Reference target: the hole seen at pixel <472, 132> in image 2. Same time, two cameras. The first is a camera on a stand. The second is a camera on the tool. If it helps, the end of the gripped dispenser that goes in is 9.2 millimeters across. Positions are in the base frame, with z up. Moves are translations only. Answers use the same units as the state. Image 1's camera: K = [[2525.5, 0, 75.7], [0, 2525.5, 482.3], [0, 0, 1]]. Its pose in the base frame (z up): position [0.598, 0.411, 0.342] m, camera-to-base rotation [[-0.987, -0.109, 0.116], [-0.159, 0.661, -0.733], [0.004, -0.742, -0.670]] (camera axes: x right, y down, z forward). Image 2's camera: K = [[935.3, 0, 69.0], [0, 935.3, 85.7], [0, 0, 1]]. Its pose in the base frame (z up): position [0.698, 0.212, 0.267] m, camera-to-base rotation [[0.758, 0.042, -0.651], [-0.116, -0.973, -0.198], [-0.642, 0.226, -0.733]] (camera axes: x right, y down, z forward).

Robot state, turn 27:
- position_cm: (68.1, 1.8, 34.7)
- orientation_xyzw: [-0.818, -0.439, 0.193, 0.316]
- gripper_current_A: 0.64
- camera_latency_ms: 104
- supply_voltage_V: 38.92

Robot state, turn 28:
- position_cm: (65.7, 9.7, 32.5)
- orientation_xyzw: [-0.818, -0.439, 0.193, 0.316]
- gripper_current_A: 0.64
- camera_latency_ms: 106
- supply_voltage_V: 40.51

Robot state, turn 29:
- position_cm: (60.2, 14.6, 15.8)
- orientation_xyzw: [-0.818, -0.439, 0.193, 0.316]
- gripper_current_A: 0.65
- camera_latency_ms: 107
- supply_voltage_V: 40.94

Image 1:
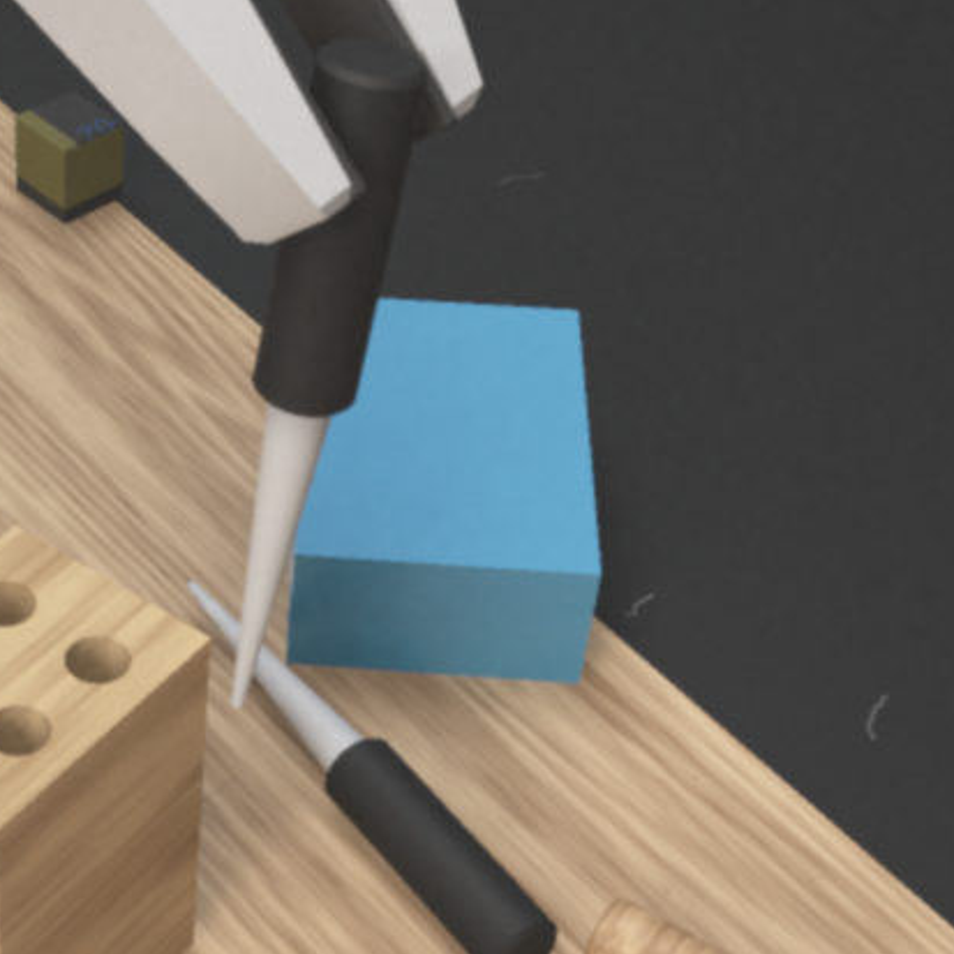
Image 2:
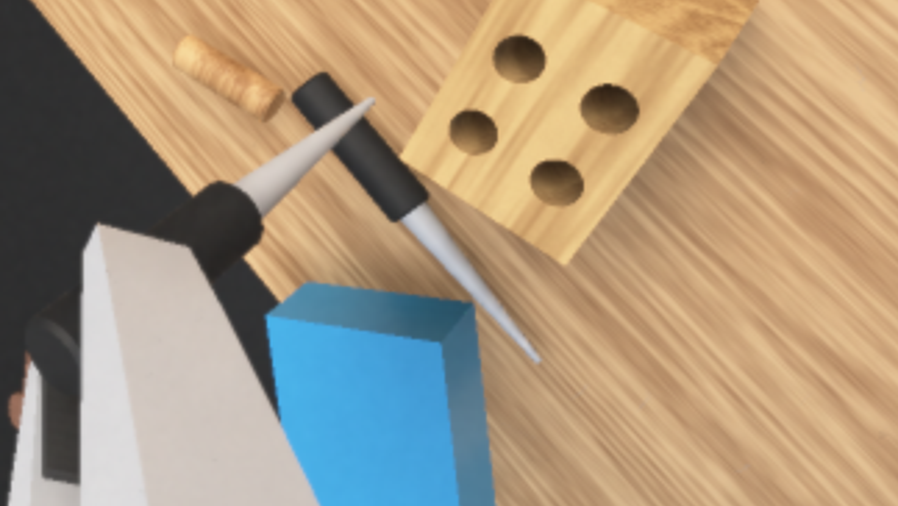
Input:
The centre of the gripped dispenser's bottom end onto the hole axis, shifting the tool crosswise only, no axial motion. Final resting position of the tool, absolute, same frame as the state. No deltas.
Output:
(62.3, 14.0, 15.8)
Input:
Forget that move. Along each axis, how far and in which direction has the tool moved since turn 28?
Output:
(-5.5, 4.9, -16.7)
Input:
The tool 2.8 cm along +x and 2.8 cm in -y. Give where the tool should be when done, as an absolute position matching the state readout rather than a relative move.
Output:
(63.0, 11.8, 15.8)
